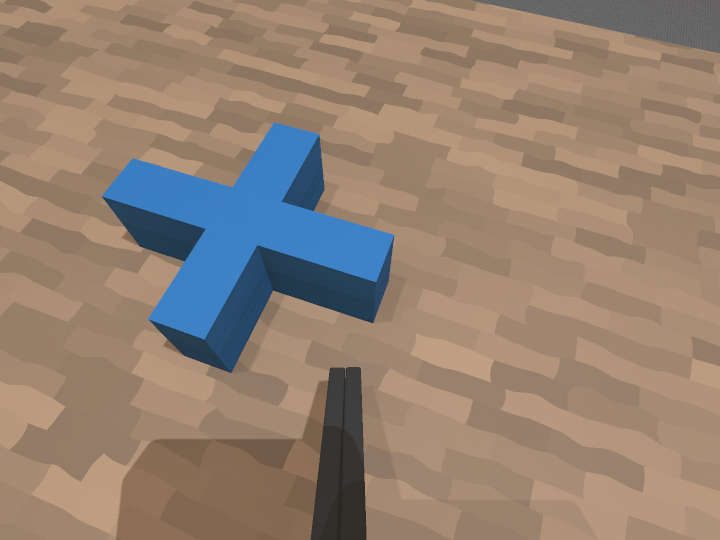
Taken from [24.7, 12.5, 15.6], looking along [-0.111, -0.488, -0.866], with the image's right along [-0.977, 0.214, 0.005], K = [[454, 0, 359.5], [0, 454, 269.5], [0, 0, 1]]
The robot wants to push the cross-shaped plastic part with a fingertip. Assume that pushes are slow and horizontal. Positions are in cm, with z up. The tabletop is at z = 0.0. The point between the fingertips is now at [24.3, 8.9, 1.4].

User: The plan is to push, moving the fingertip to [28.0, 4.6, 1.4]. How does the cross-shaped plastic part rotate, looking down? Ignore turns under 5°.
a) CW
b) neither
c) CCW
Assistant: a
